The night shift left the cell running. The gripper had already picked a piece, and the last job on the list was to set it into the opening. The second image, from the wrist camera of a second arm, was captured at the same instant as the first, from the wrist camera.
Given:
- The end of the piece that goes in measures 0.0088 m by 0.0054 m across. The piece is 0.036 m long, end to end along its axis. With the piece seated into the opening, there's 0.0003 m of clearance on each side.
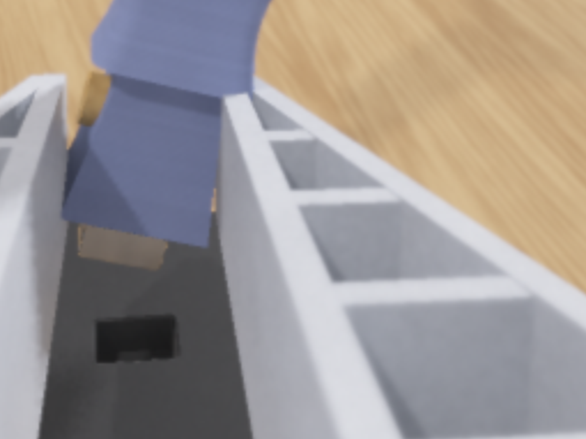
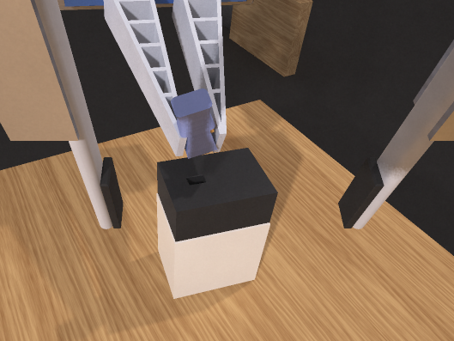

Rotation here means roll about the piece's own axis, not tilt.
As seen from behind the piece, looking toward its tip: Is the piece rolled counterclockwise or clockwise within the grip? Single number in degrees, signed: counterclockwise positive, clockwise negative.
2.2
